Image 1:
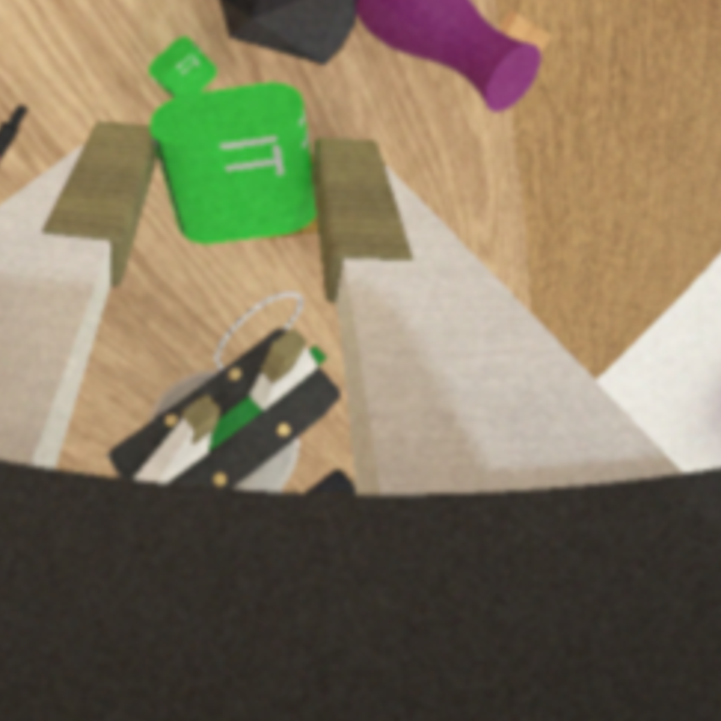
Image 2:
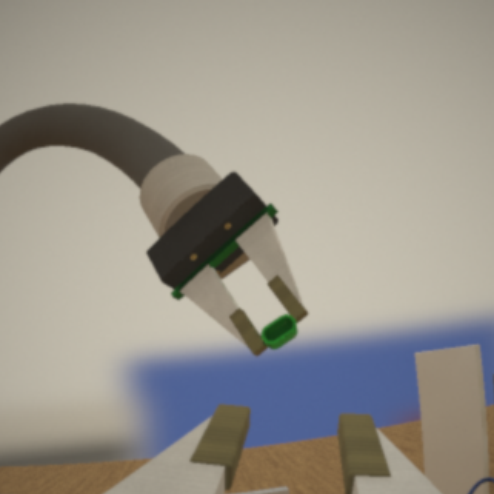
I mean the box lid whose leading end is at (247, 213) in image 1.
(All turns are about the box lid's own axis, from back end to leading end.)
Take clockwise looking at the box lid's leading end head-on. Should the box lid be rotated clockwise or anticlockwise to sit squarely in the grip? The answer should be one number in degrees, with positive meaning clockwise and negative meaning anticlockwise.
-4

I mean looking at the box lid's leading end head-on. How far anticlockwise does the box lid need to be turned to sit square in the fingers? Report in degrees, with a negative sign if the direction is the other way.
4
